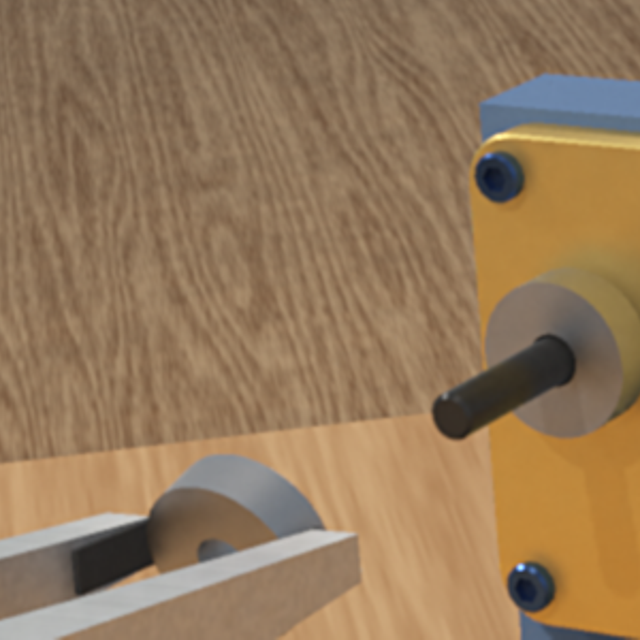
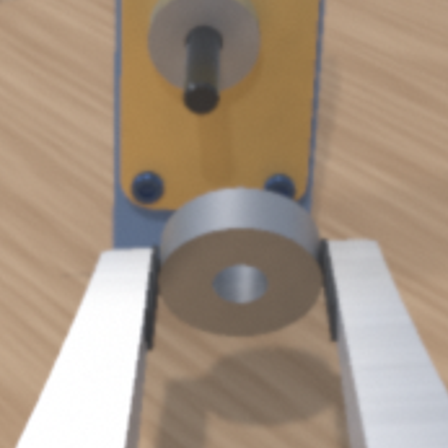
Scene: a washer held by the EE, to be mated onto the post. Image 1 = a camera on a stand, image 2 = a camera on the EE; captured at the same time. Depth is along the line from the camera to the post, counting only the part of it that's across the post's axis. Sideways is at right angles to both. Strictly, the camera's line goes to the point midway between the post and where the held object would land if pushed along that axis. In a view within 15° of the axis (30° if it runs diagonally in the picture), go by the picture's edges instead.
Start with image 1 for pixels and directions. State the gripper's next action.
Tilt the washer's rear end 13° up in the image and 9° closer to the camera, pivoting on its leading end. Shift the washer 6.9 mm farther from the camera. Then slide it straight on.
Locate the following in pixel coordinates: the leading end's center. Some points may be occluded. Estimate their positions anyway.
[258, 529]
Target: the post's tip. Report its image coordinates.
[449, 418]
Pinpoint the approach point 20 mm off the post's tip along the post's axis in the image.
[356, 470]
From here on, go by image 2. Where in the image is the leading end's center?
[241, 242]
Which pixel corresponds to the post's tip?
[201, 100]
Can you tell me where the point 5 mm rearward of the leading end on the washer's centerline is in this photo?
[240, 272]
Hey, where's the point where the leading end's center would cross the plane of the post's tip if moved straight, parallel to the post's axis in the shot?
[239, 84]
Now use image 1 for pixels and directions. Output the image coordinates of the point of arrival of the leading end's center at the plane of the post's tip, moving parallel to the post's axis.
[490, 399]
